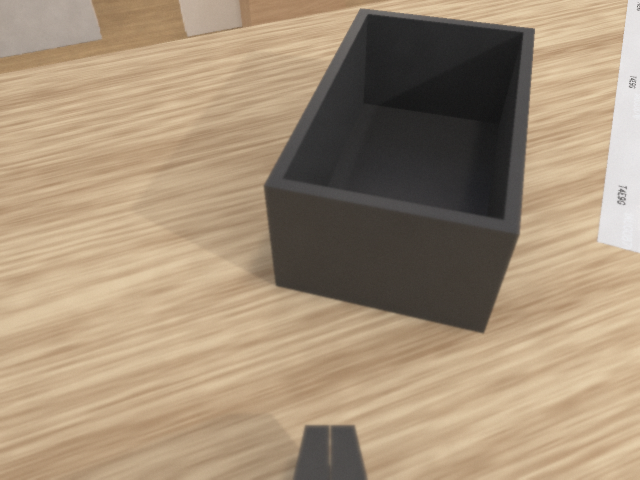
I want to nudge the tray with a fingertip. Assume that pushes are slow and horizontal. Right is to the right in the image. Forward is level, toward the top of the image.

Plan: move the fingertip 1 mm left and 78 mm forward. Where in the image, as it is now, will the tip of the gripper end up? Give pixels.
(325, 224)

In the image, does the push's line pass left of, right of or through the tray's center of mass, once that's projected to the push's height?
Left of it

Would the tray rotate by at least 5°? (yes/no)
yes
